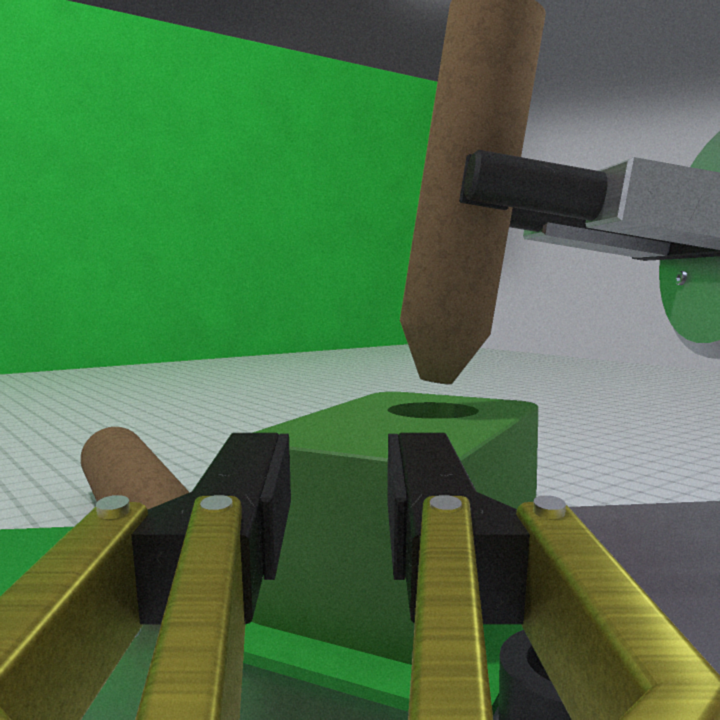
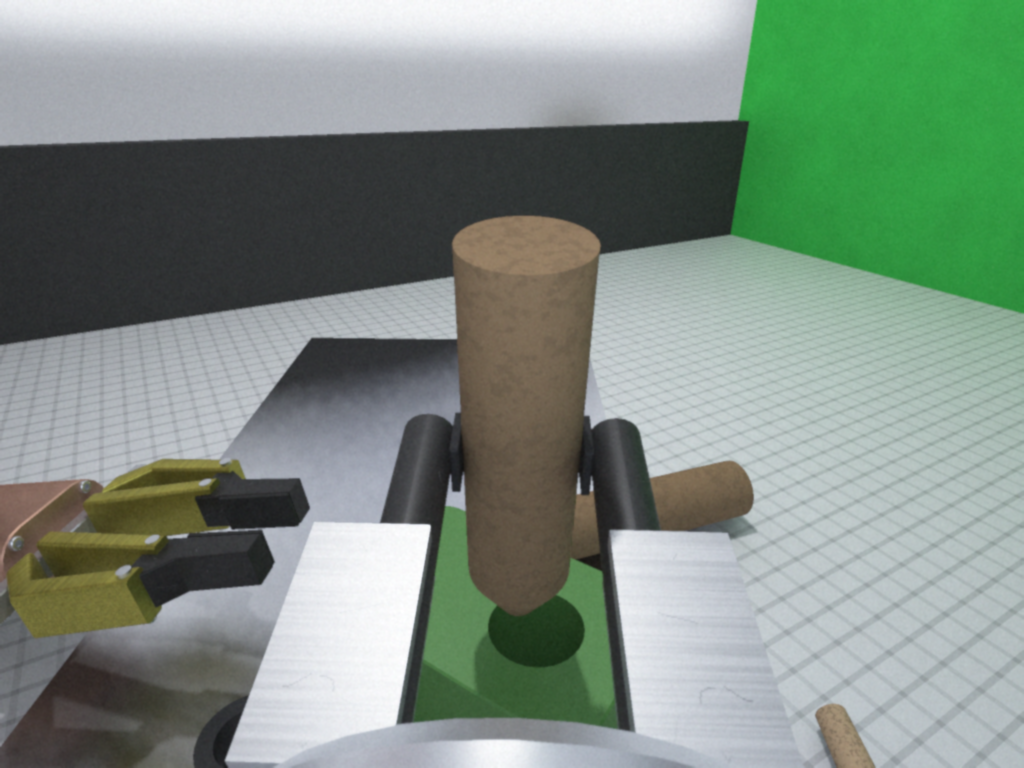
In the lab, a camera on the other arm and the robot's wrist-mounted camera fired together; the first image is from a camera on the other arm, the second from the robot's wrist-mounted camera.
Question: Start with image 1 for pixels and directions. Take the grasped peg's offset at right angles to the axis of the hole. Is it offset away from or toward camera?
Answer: Toward

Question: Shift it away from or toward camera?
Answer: Away

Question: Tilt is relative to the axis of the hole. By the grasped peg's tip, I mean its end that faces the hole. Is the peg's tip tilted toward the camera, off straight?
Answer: Yes.

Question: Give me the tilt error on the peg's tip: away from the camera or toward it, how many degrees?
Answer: Toward the camera, 1.8°

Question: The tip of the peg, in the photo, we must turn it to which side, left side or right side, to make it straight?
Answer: right

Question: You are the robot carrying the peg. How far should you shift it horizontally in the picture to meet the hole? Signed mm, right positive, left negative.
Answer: -1 mm

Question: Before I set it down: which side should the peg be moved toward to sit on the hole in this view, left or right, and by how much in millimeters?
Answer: Left, 1 millimeter

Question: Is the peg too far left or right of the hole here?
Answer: right
